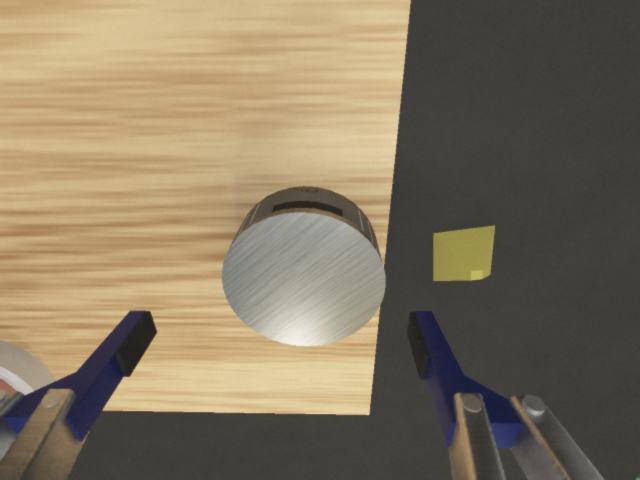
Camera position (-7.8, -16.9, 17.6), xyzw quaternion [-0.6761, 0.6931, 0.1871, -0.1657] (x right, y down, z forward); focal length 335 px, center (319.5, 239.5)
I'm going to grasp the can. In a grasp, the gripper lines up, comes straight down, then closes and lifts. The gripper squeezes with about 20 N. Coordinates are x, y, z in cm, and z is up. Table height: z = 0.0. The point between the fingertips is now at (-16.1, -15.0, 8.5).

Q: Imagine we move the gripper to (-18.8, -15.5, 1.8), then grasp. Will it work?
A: Yes

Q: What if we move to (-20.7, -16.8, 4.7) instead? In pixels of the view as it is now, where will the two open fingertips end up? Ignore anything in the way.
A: (243, 337) and (418, 338)

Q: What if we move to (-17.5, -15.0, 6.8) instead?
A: (182, 317) and (396, 318)

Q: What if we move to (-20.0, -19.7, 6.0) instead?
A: (295, 345) and (487, 346)

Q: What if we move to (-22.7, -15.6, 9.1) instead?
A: (201, 443) and (408, 446)

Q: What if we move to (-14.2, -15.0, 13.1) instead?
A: (33, 404) and (463, 408)

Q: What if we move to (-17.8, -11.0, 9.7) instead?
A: (44, 380) and (295, 382)

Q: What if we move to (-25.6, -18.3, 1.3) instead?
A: (287, 353) and (421, 354)

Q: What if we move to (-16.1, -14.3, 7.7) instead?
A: (146, 305) and (384, 306)
